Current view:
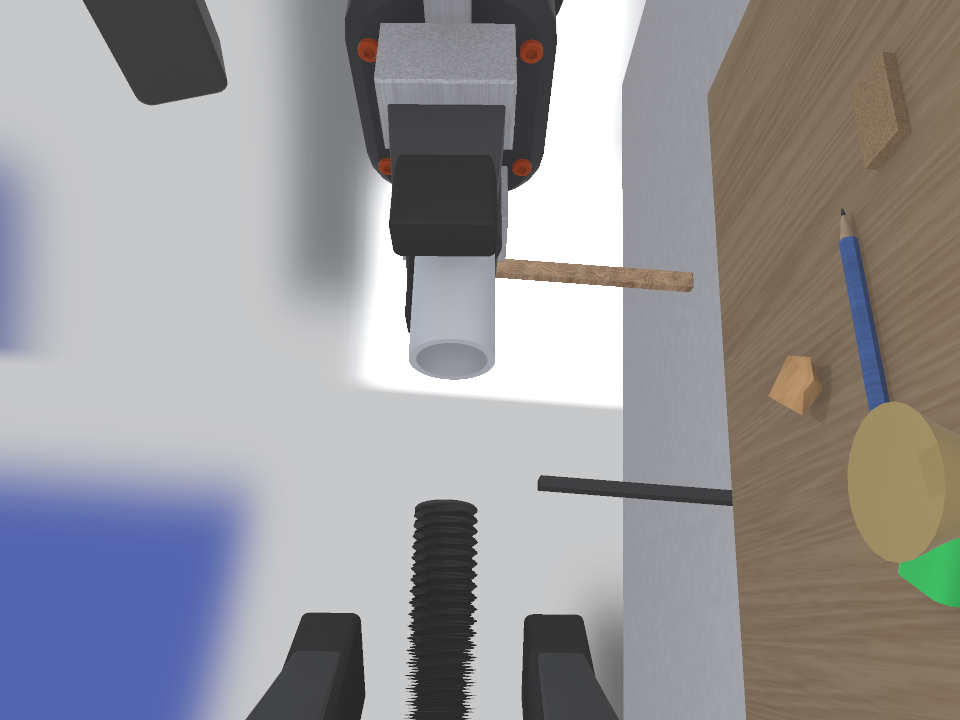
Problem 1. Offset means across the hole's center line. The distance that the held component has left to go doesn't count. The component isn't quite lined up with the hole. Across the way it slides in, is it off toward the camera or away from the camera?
away

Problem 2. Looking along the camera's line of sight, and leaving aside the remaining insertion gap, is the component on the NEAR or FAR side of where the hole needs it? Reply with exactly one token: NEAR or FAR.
FAR

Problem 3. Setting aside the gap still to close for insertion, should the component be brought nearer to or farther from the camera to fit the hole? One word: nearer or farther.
nearer
